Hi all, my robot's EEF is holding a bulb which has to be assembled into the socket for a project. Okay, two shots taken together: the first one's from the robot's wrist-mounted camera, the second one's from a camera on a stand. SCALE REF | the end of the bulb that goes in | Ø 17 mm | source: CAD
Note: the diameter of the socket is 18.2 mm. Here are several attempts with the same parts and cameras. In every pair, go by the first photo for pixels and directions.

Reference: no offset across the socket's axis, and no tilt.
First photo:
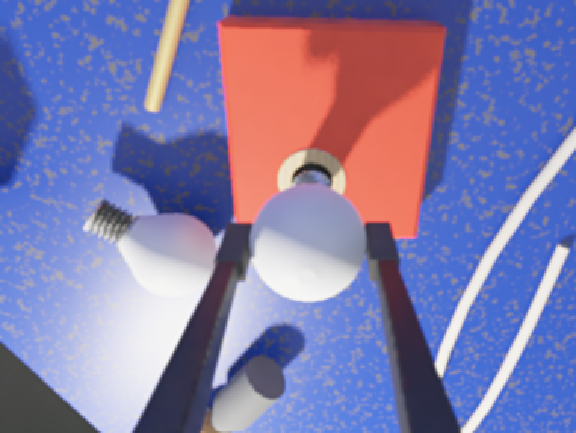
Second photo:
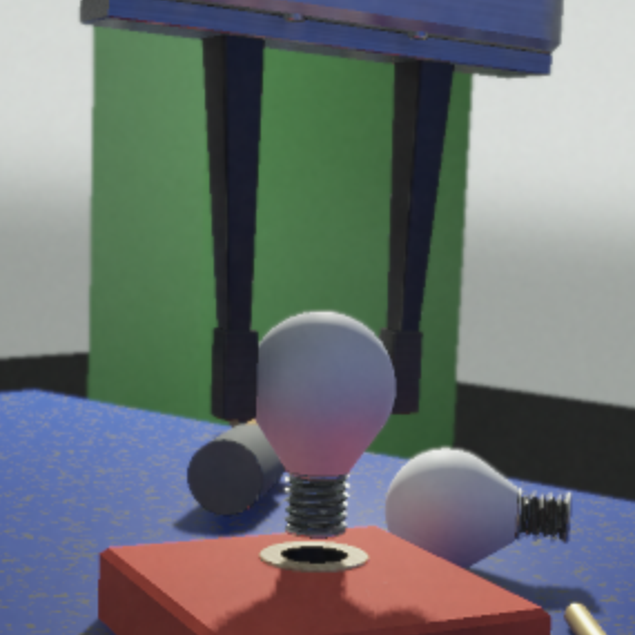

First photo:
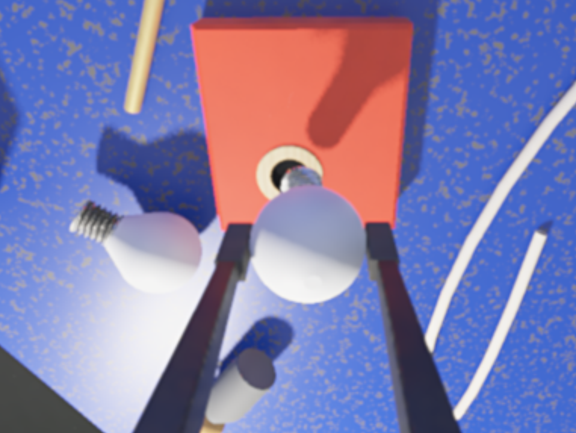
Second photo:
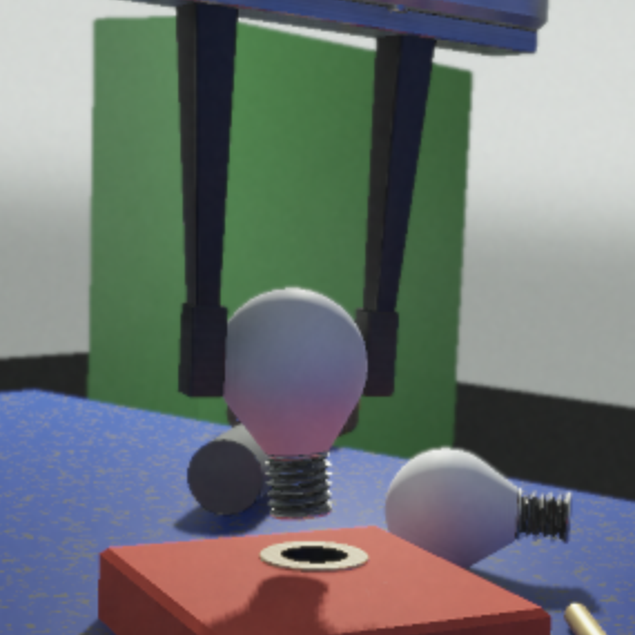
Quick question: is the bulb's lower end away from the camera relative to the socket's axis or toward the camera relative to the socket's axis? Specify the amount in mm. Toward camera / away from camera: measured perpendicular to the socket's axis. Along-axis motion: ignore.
toward, 3.9 mm

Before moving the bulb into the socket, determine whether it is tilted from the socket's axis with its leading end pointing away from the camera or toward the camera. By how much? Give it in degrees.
toward, 3°

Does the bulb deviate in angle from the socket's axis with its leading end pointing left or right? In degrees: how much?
left, 5°

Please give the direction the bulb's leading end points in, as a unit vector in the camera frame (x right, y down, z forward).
[-0.10, -0.55, 0.83]

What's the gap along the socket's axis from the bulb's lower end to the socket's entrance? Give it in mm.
12.2 mm
